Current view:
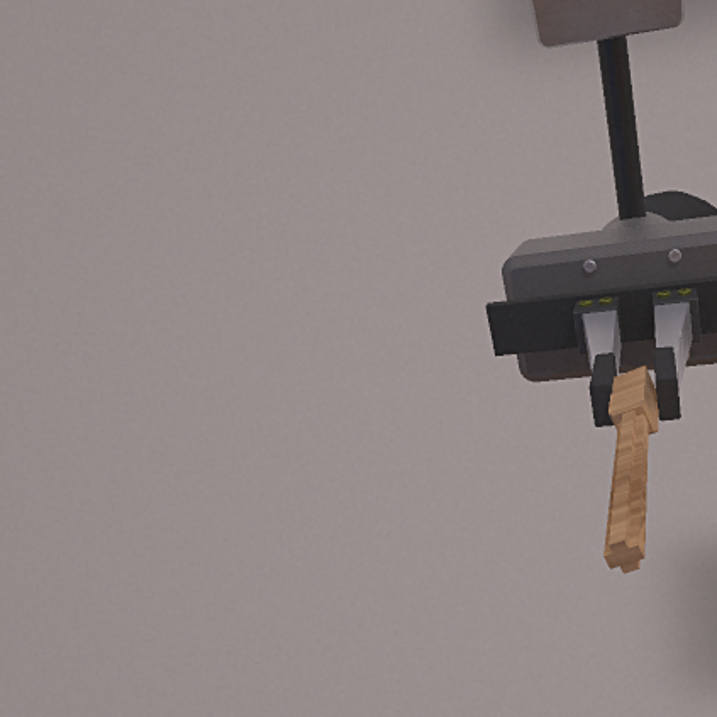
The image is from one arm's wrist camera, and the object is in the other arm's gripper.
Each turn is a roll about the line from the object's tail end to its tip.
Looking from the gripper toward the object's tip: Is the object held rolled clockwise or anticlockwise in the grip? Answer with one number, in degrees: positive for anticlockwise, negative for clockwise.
-17
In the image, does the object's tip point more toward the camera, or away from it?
Toward
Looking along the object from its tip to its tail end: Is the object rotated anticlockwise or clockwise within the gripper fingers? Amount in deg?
Anticlockwise, 17°
